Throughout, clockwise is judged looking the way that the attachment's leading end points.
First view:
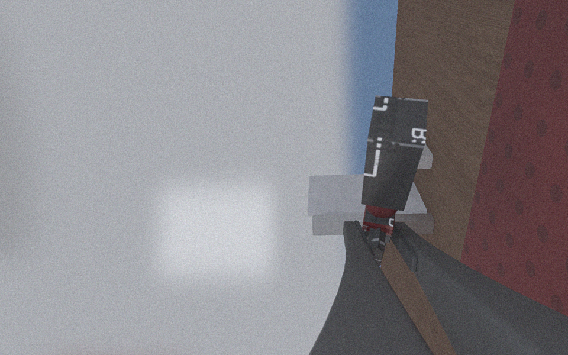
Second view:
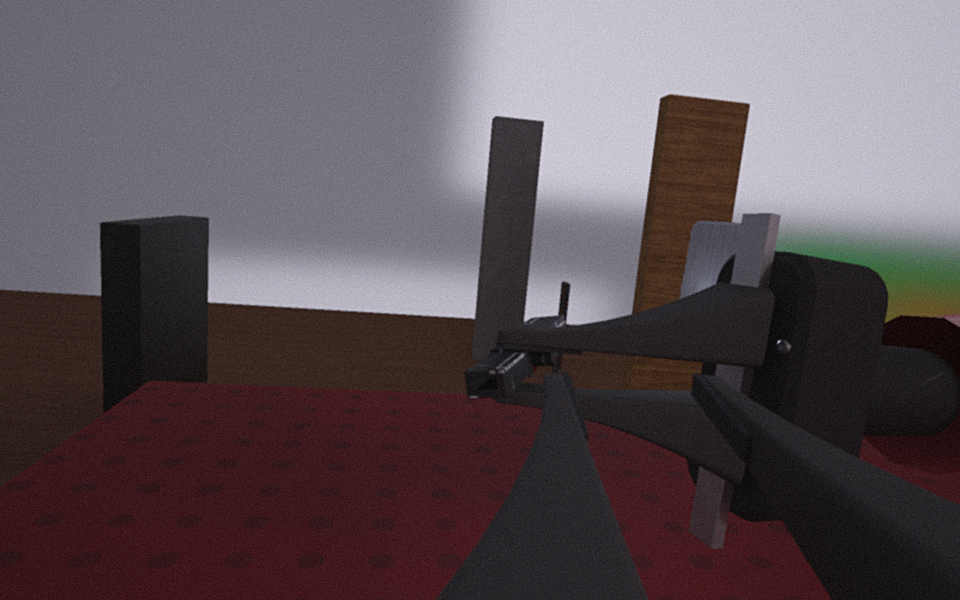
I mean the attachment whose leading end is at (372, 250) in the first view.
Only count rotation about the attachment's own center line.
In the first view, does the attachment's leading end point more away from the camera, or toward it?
away
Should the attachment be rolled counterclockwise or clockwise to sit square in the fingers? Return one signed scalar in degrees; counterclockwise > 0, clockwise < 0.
14
